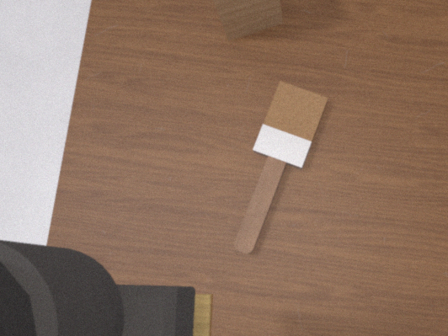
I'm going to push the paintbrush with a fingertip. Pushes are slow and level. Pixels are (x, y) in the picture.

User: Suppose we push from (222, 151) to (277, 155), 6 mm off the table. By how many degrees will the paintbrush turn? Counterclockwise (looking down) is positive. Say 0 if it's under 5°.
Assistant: 0
